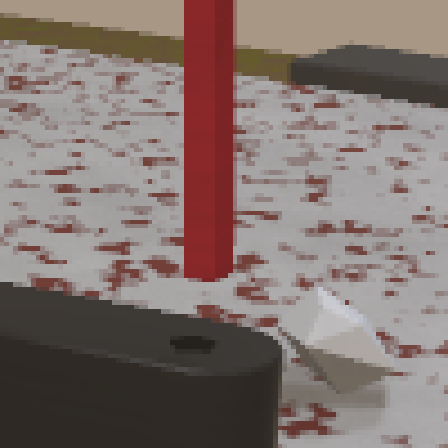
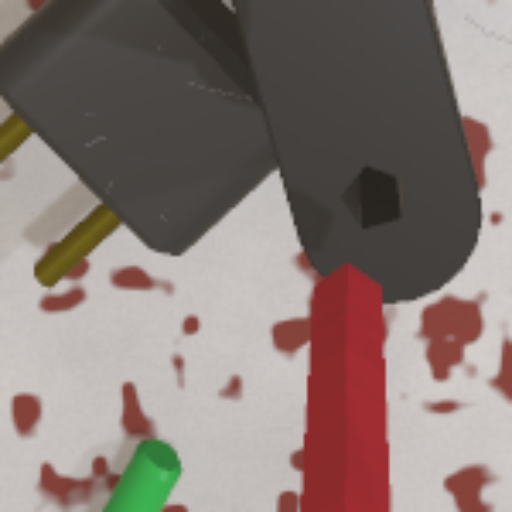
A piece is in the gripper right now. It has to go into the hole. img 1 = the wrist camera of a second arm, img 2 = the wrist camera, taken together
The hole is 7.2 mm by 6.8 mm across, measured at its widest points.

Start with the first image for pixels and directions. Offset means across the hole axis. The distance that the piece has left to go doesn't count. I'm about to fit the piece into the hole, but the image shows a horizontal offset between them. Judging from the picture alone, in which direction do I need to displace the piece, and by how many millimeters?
Left, 1.4 mm.
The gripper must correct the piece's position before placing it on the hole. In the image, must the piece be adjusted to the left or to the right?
To the left
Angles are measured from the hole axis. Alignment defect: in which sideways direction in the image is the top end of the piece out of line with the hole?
Left
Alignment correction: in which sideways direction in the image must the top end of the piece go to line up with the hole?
Right
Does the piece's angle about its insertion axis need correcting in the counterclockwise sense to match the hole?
Yes.
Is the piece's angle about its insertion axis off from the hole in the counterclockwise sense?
No.
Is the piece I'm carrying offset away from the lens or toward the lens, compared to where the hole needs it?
It's offset toward the lens.
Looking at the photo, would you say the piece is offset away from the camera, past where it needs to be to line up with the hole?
No
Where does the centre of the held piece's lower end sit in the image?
(206, 275)
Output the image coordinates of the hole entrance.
(193, 344)
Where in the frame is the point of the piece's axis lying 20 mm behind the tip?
(207, 130)
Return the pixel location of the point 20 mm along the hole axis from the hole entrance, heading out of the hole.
(199, 206)
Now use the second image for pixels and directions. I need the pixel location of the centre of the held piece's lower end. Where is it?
(347, 295)
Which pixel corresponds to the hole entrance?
(374, 197)
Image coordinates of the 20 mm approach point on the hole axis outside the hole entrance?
(383, 302)
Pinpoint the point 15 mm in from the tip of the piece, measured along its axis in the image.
(346, 384)
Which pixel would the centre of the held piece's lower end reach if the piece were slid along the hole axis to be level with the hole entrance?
(345, 234)
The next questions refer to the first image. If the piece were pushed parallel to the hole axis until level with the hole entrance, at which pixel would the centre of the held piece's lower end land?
(202, 357)
